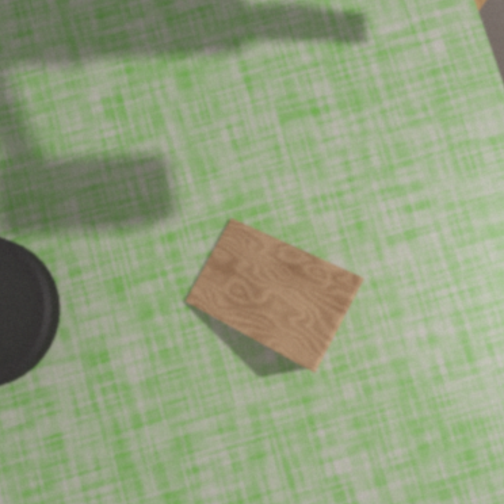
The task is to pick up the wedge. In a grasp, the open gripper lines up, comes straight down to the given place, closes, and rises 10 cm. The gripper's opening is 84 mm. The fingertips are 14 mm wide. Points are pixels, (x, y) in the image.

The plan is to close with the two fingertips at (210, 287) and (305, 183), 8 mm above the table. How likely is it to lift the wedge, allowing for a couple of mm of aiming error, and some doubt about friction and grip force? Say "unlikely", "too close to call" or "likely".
unlikely
